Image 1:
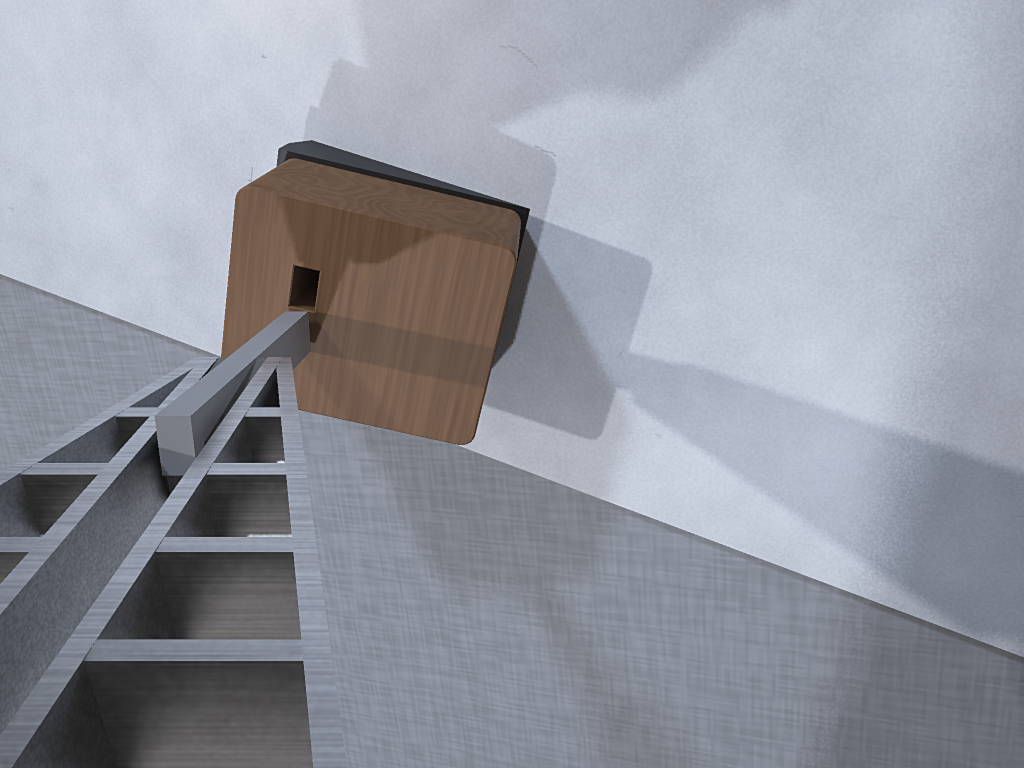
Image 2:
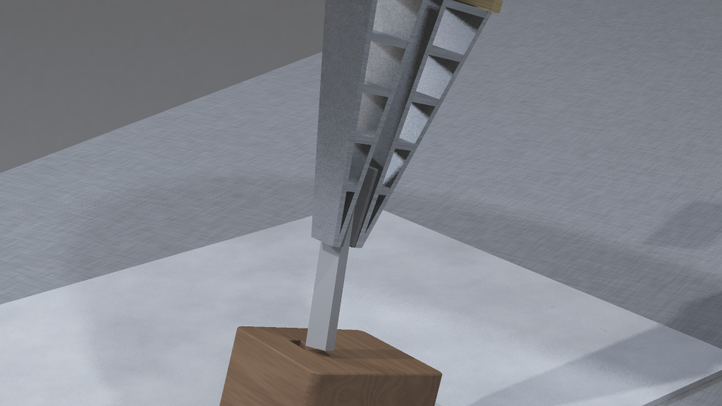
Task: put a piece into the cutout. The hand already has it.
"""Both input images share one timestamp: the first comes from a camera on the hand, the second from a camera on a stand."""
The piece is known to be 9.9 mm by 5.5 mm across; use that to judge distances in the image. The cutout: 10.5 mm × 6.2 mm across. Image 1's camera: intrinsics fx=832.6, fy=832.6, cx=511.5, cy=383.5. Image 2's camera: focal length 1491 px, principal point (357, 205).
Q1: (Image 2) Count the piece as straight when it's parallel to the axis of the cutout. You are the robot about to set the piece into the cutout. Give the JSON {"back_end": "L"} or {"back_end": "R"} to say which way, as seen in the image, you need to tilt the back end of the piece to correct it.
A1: {"back_end": "R"}
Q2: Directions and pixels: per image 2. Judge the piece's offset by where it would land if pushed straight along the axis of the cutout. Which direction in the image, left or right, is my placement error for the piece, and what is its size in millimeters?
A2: Right, 6.9 mm
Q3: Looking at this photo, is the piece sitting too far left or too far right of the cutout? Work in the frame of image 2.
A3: It's sitting too far right.
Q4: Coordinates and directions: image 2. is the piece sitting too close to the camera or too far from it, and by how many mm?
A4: too close to the camera, 7.6 mm
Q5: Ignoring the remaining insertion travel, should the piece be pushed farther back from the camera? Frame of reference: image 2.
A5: Yes.
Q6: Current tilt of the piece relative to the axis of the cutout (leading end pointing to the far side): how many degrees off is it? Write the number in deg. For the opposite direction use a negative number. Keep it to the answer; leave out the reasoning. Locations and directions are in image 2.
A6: -6.3
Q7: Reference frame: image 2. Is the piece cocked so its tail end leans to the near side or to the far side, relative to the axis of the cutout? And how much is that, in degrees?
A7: Far side, 6.3°
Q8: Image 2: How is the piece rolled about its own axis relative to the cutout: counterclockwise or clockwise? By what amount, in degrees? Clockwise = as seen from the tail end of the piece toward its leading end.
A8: Counterclockwise, 13.1°
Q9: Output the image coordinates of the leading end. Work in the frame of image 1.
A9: (298, 331)
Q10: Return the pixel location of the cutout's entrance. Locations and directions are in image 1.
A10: (304, 289)
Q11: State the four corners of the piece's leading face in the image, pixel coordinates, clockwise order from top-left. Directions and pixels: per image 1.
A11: (285, 311), (308, 311), (310, 350), (288, 350)
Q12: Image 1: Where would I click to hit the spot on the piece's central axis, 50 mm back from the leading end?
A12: (233, 392)
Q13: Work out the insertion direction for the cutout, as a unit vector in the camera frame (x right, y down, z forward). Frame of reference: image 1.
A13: [0.04, -0.41, 0.91]
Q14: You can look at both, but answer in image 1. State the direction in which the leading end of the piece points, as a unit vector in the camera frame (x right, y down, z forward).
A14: [0.00, -0.29, 0.96]
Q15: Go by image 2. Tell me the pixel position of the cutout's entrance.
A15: (302, 344)
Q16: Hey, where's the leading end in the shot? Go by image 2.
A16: (319, 348)
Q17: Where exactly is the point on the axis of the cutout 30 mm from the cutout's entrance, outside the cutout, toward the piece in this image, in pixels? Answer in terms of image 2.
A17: (319, 271)
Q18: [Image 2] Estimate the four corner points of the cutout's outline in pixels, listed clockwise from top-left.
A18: (288, 339), (300, 340), (316, 349), (304, 348)
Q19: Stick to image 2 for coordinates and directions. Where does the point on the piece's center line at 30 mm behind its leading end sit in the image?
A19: (330, 271)
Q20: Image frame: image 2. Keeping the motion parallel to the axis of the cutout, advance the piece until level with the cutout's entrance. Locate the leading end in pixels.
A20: (318, 353)
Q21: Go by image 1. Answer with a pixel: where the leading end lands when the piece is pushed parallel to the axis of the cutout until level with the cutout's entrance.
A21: (300, 328)
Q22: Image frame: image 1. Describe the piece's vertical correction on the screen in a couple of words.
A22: Move it up
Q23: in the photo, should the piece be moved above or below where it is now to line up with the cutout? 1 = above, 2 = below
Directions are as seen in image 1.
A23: 1
